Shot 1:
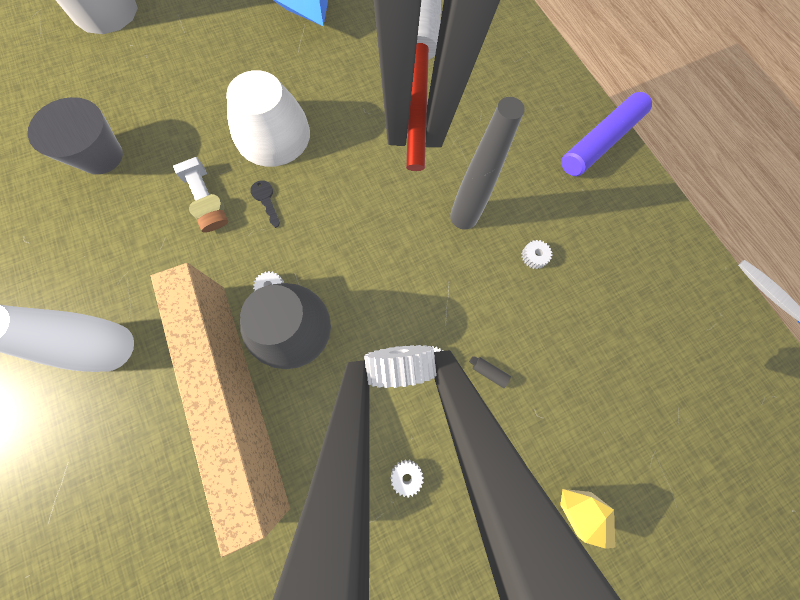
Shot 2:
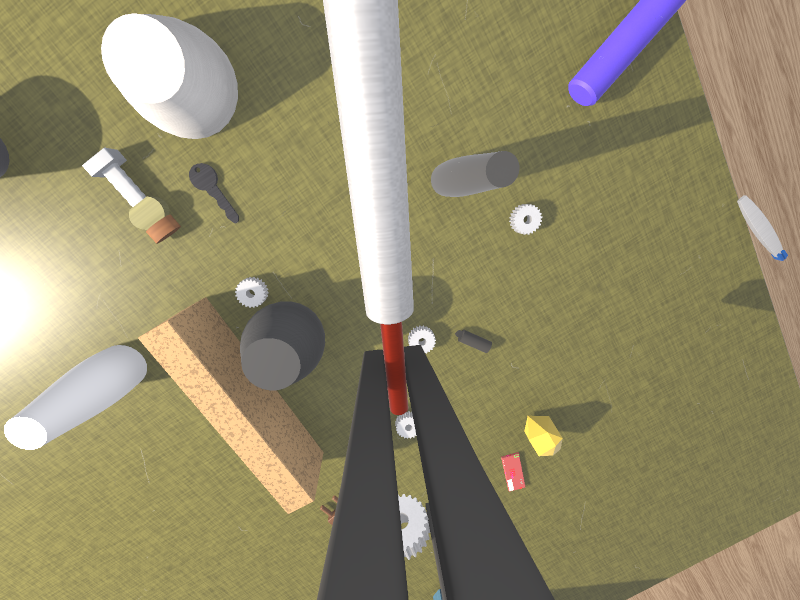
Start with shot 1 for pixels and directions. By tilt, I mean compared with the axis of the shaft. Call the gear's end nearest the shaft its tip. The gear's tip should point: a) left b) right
b

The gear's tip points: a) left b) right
a

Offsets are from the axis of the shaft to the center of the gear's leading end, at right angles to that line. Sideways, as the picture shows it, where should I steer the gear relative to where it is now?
Further right

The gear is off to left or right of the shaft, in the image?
Left

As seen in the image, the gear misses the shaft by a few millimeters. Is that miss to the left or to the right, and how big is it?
To the left, 3.6 mm

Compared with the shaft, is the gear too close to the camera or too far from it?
Too close
